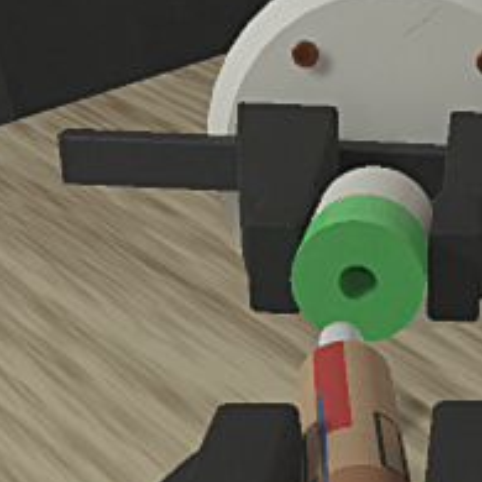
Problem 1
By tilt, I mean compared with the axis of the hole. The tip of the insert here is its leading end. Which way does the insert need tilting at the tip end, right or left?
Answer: Right

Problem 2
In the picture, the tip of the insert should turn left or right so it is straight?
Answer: right

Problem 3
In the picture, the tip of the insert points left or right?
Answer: left

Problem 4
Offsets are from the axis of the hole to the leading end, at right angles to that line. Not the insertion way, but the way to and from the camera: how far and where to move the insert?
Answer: 3.6 mm farther from the camera

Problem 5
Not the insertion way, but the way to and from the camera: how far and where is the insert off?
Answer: 3.6 mm too close to the camera

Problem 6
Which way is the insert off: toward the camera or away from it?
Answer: Toward the camera, 3.6 mm.
